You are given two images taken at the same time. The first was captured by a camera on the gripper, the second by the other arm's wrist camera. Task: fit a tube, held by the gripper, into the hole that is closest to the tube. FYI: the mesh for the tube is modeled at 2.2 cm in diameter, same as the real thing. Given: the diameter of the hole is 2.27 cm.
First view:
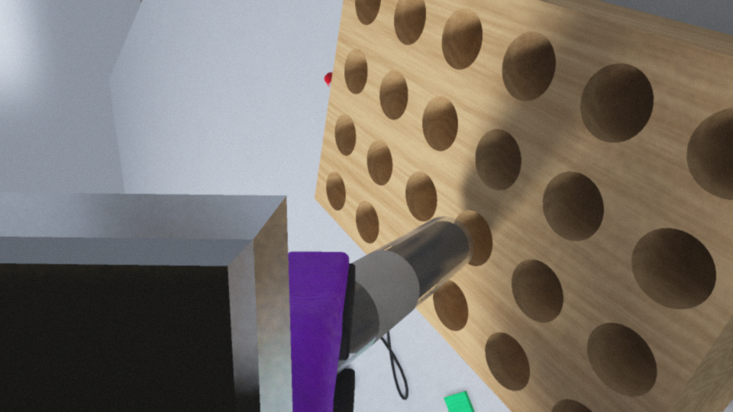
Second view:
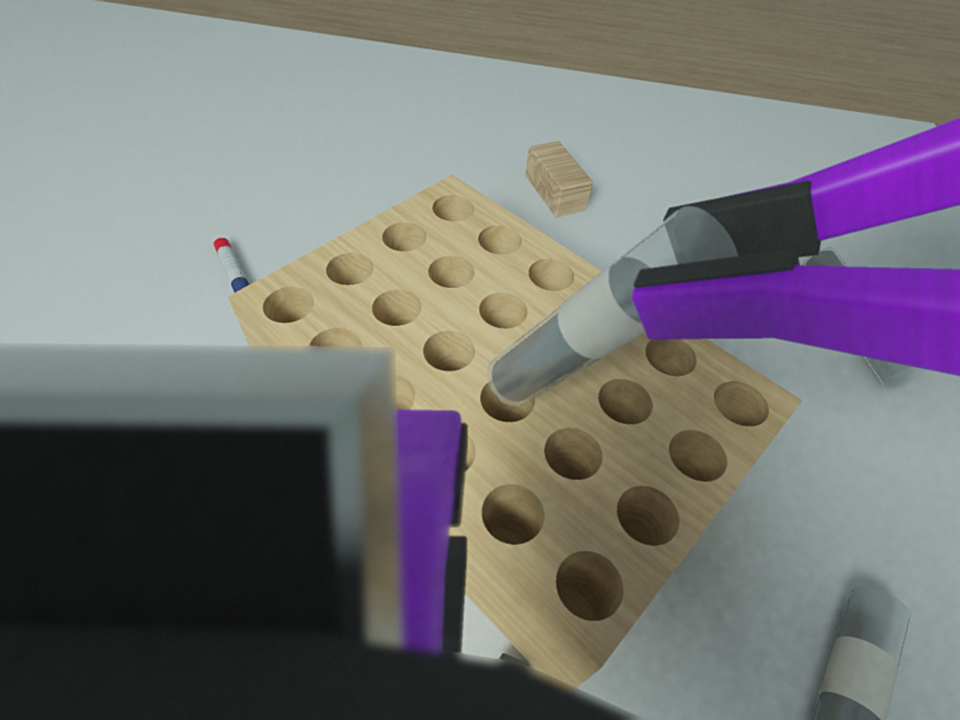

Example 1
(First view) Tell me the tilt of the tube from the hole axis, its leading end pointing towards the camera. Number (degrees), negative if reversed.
-25
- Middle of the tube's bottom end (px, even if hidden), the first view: (447, 243)
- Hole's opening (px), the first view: (471, 238)
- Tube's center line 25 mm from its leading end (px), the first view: (420, 261)
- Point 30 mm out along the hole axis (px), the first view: (412, 250)
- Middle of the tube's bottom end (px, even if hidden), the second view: (510, 380)
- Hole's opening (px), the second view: (507, 398)
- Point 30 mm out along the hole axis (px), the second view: (514, 353)
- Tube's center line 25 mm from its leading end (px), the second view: (545, 356)
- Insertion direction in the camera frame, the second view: [-0.05, 0.61, 0.79]
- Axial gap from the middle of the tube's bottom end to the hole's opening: 13.0 mm
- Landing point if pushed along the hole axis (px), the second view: (507, 398)
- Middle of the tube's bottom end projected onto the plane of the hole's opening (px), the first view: (471, 238)

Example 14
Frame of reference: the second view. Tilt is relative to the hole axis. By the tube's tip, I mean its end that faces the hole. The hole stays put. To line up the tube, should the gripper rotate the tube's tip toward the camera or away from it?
Rotate the tip 8° toward the camera.

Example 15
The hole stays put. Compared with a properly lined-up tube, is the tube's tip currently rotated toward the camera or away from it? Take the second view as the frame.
The tip is rotated 8° away from the camera.
